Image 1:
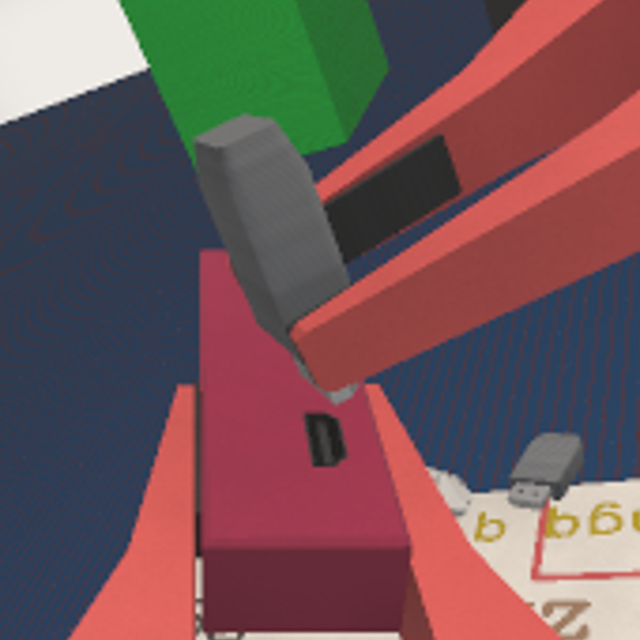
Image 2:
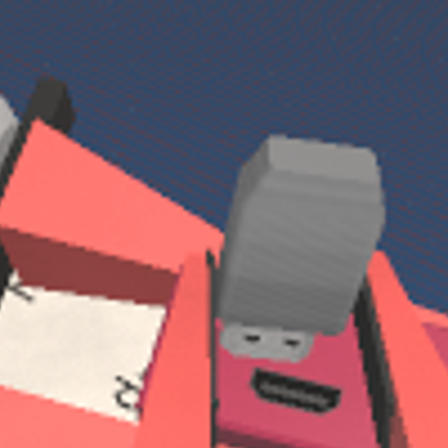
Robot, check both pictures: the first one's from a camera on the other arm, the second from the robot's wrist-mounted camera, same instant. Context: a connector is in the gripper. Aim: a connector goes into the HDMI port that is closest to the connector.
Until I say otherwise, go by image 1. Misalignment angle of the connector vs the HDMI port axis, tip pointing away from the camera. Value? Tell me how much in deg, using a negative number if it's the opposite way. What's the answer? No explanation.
-2
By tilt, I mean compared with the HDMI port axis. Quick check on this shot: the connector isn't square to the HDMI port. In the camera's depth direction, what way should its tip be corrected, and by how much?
Away from the camera, 2°
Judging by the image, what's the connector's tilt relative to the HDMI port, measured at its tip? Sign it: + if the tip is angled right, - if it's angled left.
23°
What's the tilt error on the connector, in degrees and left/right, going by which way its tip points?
23° right
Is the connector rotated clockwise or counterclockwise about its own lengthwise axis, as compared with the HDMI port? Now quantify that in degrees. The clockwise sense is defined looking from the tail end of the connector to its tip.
16° counterclockwise
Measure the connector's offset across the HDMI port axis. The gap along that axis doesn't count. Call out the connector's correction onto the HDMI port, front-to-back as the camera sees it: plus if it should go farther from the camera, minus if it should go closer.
+5.6 mm
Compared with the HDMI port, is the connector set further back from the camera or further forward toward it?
Further forward
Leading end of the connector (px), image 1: [331, 383]
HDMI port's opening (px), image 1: [325, 437]
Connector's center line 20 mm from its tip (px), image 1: [280, 253]
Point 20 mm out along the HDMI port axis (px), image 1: [334, 317]
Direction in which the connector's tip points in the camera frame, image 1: [0.39, 0.82, 0.41]
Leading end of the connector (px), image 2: [264, 349]
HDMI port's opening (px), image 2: [294, 392]
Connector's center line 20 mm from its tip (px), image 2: [294, 253]
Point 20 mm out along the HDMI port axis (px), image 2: [301, 341]
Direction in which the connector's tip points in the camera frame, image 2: [-0.18, 0.73, 0.66]
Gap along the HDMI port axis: 12.6 mm
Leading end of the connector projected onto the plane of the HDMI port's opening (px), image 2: [262, 381]
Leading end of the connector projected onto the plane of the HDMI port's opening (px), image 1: [326, 458]
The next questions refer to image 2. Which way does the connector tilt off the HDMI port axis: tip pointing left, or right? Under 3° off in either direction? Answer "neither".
Left
